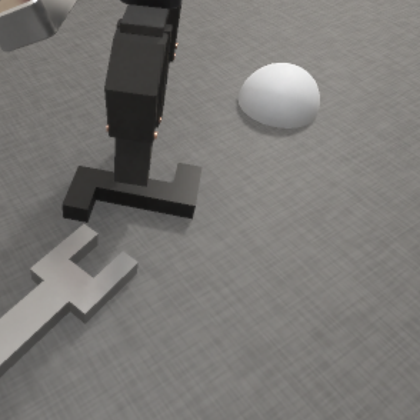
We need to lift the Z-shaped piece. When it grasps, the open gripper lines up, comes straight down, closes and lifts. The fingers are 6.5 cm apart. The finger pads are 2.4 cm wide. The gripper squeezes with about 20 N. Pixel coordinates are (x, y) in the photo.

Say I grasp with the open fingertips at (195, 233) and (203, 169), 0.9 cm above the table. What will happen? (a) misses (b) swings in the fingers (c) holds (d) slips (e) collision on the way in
c
